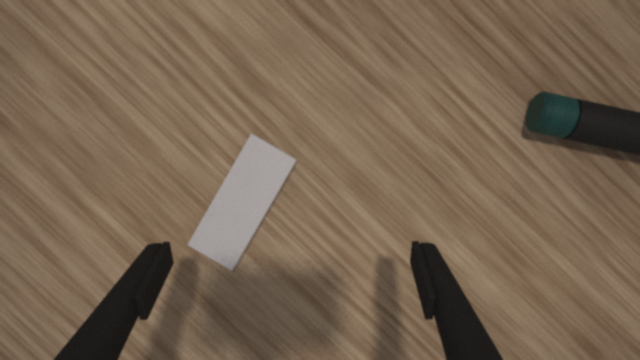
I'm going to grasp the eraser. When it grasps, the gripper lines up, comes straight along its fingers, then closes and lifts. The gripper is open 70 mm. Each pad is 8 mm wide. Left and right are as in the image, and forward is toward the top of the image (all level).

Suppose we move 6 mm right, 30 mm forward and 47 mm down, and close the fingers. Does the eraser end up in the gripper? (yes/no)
no
